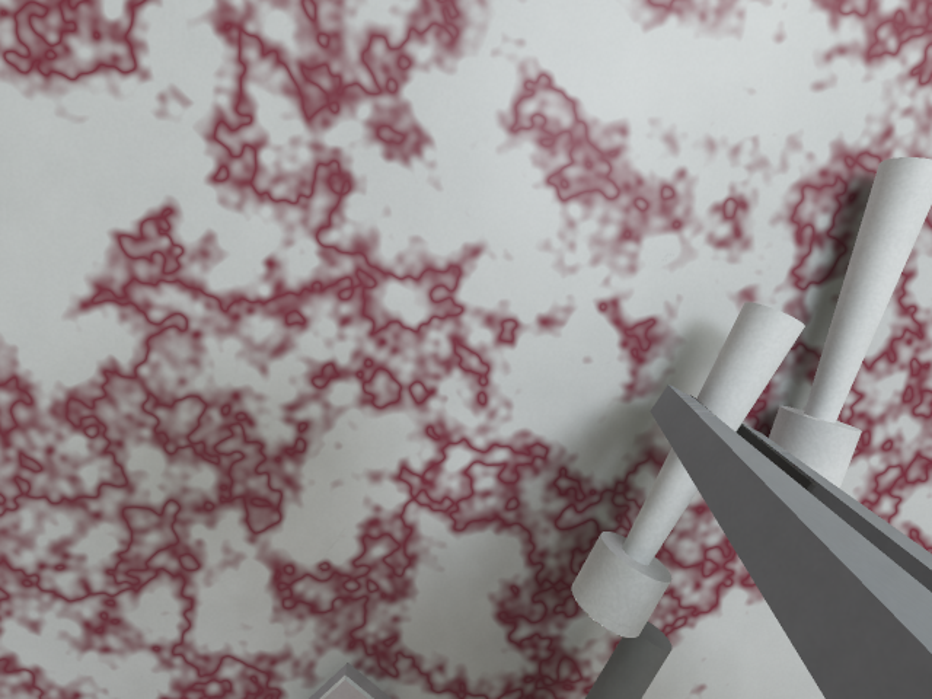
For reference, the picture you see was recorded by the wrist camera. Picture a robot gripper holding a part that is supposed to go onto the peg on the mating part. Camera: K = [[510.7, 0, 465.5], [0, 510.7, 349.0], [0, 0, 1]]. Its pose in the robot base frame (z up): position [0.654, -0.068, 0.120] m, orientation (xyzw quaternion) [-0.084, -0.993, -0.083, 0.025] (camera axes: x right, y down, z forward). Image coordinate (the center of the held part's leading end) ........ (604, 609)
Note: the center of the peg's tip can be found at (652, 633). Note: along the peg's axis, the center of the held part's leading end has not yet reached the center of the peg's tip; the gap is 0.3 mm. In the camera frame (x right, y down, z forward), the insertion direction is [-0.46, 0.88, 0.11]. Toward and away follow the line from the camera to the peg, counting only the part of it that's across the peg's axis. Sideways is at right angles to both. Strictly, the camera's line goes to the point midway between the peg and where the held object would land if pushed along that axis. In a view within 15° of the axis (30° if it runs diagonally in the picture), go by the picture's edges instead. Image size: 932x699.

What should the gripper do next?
Shift the part 10.5 mm right and 6.9 mm away from the camera. Then slide it straight on.
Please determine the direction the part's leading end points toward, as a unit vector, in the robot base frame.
[0.58, 0.81, 0.00]
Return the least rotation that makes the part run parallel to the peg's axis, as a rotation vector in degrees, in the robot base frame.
[0, 0, -1]
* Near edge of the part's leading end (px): (594, 621)
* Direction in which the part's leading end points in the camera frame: [-0.44, 0.89, 0.12]
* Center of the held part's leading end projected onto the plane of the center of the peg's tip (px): (603, 610)
